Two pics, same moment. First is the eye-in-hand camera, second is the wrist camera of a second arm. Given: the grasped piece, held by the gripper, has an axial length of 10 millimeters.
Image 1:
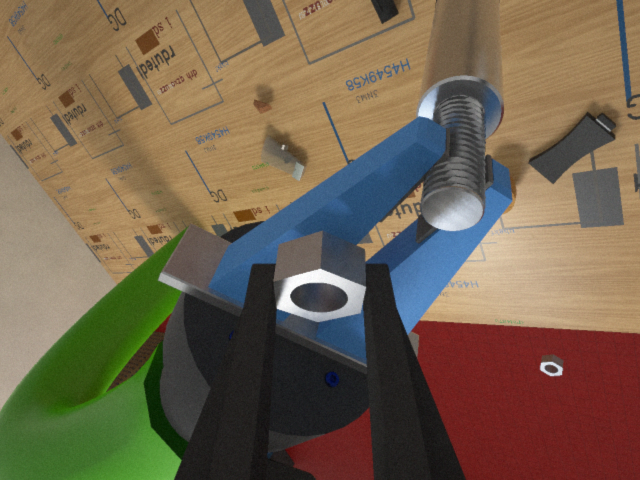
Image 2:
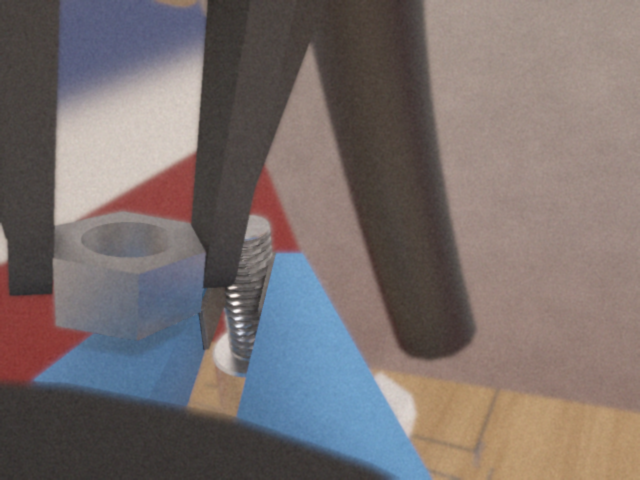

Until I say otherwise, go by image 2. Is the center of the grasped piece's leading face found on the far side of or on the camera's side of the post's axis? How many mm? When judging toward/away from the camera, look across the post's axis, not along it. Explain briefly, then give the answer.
Image 2: leading end at (128, 300), post at (242, 225)
Image 1: leading end at (321, 260), post at (451, 211)
Let g be the gap along the axis, d the offset away from image 2's camera, and s the offset to the right in image 2
s ≈ -20.8 mm
In image 2 it looks -9.5 mm out along the axis: 0.91 g + 0.42 d + 0.05 s = -9.5
In image 1 it looks 12.8 mm out along the axis: 0.71 g - 0.66 d + 0.24 s = 12.8
Solving: g = 2.1 mm, d = -24.7 mm
So: camera's side, 24.7 mm
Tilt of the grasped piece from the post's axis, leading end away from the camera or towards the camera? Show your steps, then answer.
If it were straight, the grasped piece would be seen about 59° from end-on
It's seen about 60° from end-on
Its tail end leans 60 - 59 = 1° away from the camera, so its leading end points towards the camera
So: towards
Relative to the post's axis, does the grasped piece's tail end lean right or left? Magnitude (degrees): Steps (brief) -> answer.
Leading end at (128, 300)
10 mm back along its center line: (129, 239)
If it were straight, that would be at (114, 241)
The difference has a component of 14.6 px right
At about 7.48 px/mm, that's 14.6 / 7.48 = 2.0 mm
Its tail end leans asin(2.0 / 10) = 12° that way, so its leading end points left
So: right, 12°
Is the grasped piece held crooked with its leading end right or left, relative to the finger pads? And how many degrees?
right, 3°
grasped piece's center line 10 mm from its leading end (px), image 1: (319, 297)
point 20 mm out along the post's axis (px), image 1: (445, 301)
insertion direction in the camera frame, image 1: [0.25, -0.75, 0.61]
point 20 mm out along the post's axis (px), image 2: (232, 129)
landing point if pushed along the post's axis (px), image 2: (131, 311)
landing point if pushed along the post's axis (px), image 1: (323, 253)
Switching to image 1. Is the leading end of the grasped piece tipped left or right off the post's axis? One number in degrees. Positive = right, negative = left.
-11
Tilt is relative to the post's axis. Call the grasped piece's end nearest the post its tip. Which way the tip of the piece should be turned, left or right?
It should be turned to the right.
